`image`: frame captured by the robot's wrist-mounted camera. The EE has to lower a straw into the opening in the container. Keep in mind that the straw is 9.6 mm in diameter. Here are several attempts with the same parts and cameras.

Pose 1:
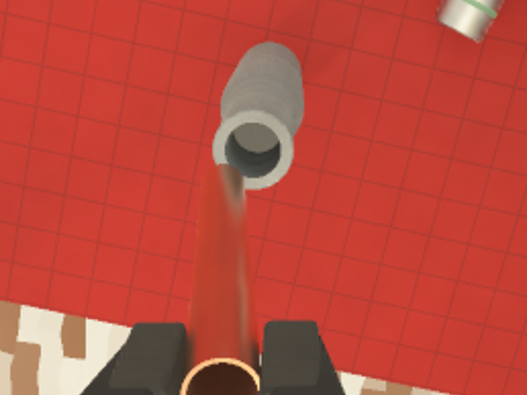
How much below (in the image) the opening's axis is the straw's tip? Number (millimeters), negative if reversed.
5
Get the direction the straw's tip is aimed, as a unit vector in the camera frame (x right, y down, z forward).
[-0.08, -0.29, 0.95]
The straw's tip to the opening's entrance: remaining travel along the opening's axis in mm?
Hard to tell when looking along the axis: about 4 to 25 mm. A side view would settle it.

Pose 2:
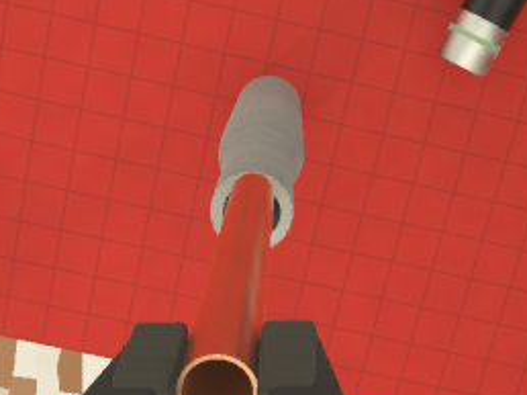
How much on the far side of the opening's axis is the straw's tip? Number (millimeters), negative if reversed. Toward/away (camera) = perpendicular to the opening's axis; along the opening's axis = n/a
-5
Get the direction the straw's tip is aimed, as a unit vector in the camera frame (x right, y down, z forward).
[0.00, -0.26, 0.97]
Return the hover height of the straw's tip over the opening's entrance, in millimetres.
3

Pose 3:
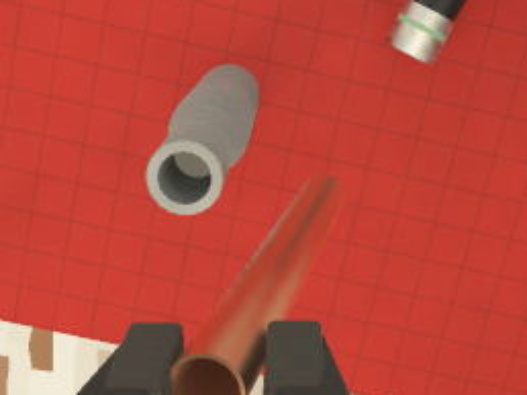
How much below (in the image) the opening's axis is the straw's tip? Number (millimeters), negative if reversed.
-1
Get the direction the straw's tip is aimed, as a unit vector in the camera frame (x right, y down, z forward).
[0.18, -0.26, 0.95]
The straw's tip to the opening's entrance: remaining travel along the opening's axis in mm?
Hard to tell when looking along the axis: about 13 to 35 mm. A side view would settle it.

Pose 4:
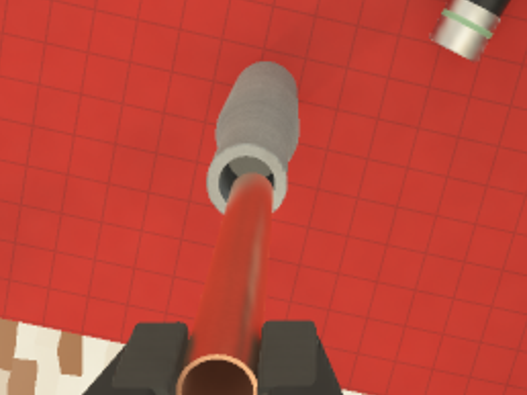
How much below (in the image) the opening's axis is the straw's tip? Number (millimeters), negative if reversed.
0
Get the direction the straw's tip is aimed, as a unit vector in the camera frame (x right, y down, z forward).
[0.00, -0.26, 0.97]
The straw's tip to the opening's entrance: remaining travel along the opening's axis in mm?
Hard to tell when looking along the axis: about 2 to 23 mm. A side view would settle it.

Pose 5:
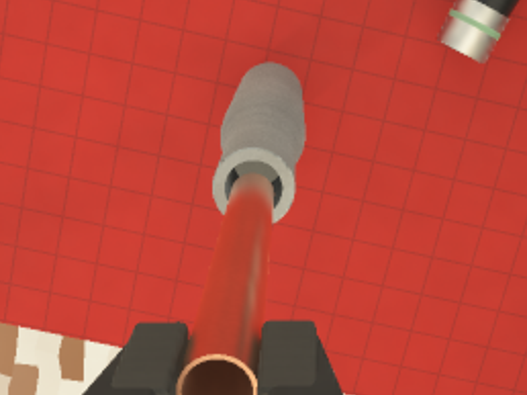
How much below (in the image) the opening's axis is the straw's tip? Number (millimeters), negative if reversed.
0
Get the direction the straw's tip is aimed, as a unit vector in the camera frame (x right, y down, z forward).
[0.00, -0.26, 0.97]
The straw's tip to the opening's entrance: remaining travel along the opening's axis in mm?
Hard to tell when looking along the axis: about 0 to 18 mm. A side view would settle it.

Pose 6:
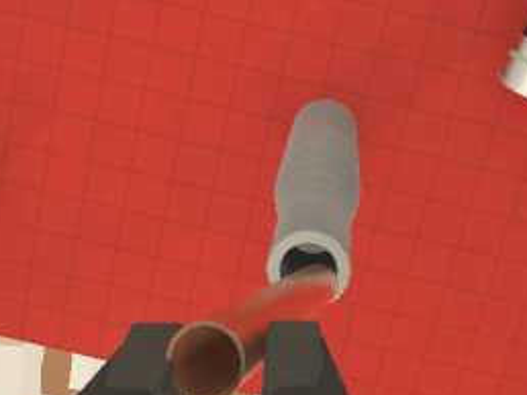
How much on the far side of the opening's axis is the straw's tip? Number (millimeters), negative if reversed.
3
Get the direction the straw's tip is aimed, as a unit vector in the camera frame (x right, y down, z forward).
[0.17, -0.01, 0.99]
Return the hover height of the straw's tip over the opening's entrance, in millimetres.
2

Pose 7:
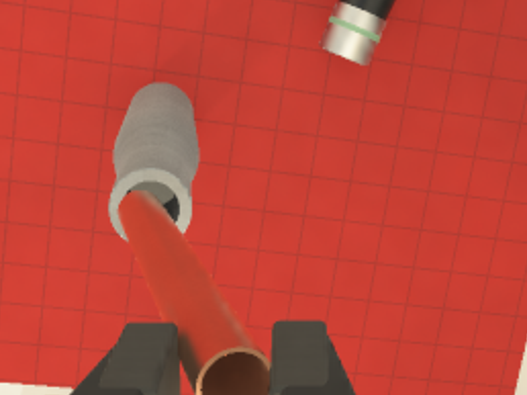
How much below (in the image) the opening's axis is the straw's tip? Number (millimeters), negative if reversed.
-1
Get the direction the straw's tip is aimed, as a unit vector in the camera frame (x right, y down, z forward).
[-0.29, -0.21, 0.93]
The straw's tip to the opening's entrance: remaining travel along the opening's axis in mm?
Hard to tell when looking along the axis: about 0 to 20 mm. A side view would settle it.

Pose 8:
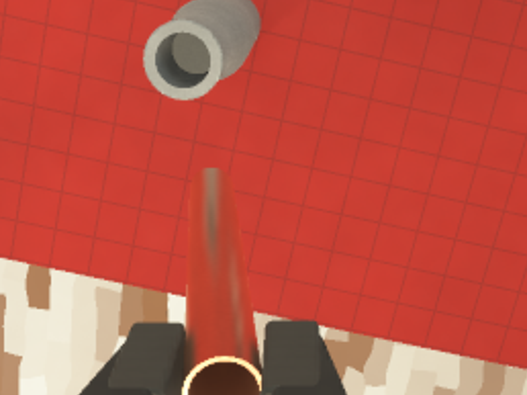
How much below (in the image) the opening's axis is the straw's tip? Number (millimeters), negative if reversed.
26
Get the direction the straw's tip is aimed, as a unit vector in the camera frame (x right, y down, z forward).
[-0.11, -0.28, 0.96]
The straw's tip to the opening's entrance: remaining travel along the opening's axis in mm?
Hard to tell when looking along the axis: about 13 to 35 mm. A side view would settle it.
